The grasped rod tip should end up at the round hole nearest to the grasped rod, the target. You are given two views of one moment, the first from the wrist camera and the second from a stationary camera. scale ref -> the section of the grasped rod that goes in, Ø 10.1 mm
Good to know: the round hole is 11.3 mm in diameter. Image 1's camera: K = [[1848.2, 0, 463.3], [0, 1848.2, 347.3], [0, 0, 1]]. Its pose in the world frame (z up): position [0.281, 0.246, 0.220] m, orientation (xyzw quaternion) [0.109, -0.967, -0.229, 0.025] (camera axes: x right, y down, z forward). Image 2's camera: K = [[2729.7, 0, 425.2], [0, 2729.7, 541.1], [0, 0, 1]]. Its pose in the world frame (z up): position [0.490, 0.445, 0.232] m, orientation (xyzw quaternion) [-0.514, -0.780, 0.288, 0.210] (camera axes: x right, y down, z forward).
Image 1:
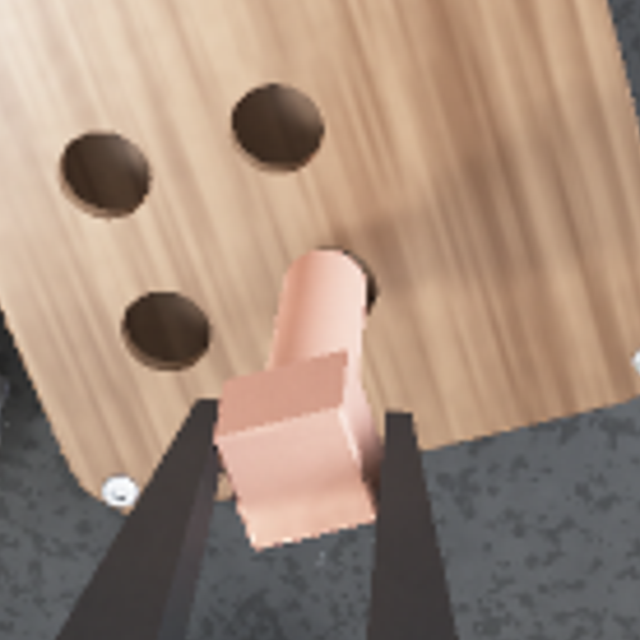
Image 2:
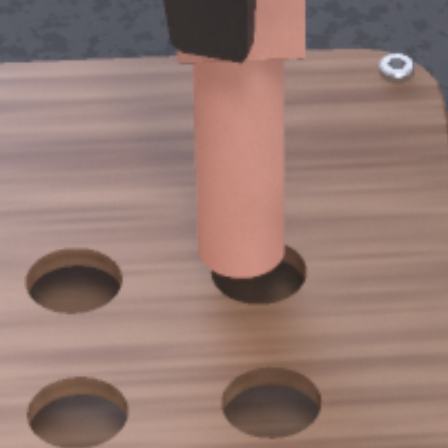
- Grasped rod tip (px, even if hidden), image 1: (325, 283)
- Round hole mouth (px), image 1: (331, 289)
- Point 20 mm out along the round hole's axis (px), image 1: (319, 363)
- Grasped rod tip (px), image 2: (241, 257)
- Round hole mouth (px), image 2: (259, 271)
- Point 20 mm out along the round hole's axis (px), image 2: (256, 139)
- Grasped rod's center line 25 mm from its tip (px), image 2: (238, 87)
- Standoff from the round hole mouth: 2.3 mm
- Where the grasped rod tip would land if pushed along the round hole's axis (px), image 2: (242, 272)
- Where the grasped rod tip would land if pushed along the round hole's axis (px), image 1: (326, 275)
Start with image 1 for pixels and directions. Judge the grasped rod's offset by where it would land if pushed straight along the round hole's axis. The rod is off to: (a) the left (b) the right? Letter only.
a
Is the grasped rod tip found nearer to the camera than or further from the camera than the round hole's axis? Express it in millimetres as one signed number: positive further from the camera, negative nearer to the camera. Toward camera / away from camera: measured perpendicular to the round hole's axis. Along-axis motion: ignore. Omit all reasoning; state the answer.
-1.8
